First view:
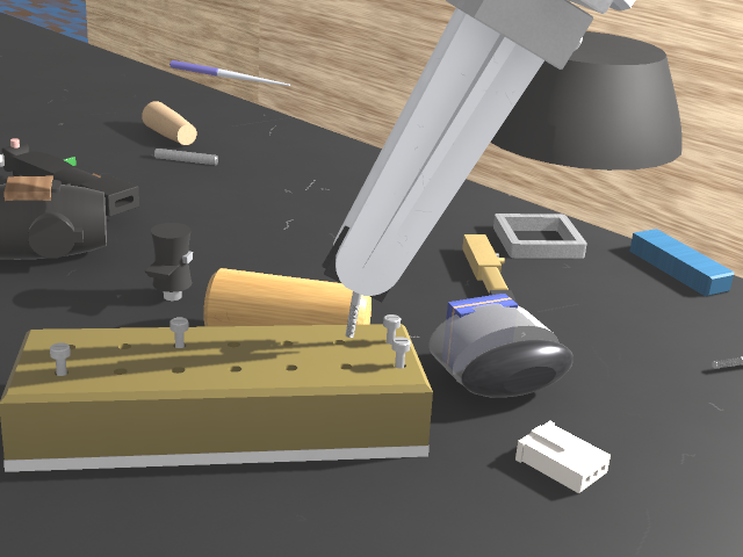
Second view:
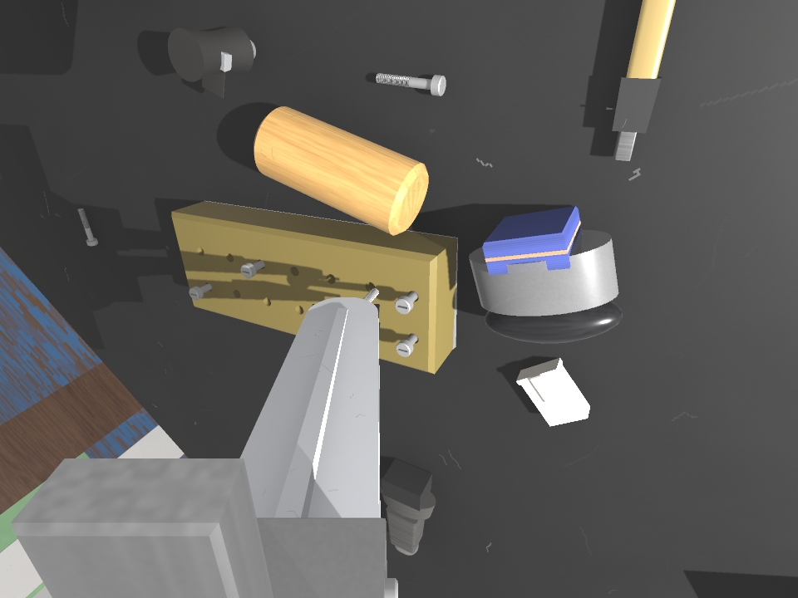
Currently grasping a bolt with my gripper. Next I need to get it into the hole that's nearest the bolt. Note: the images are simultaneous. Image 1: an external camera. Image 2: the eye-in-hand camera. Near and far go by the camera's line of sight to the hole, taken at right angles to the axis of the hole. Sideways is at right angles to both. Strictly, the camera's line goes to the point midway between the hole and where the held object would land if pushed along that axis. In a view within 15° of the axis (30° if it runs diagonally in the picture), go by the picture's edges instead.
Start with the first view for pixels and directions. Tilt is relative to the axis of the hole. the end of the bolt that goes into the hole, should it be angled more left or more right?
right

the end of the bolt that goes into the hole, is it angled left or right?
left

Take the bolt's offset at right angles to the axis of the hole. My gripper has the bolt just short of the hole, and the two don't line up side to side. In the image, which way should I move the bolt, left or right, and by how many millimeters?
Left, 3.3 mm

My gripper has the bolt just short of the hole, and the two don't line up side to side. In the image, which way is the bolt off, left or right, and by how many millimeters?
Right, 3.3 mm

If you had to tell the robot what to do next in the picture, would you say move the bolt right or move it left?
I'd say move it left.
